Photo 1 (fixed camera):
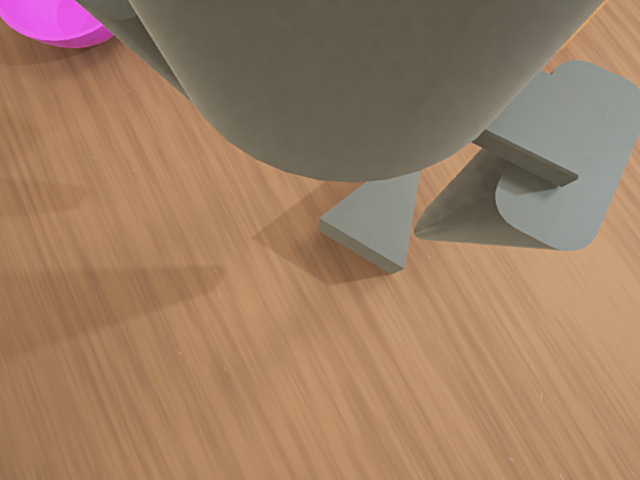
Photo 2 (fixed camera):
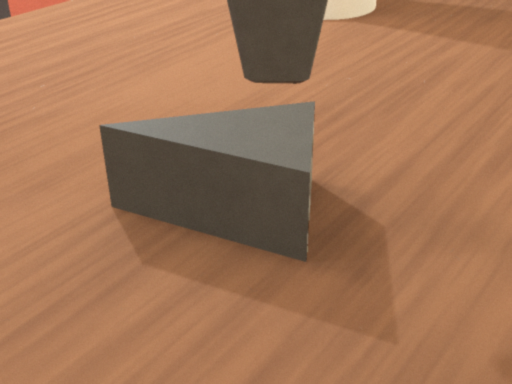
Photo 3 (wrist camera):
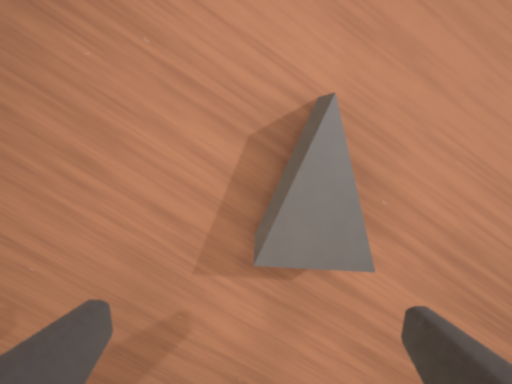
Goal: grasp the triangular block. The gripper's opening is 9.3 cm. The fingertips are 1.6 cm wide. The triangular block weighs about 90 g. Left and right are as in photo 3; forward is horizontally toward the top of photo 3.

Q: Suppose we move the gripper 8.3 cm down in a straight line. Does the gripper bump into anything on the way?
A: Yes.
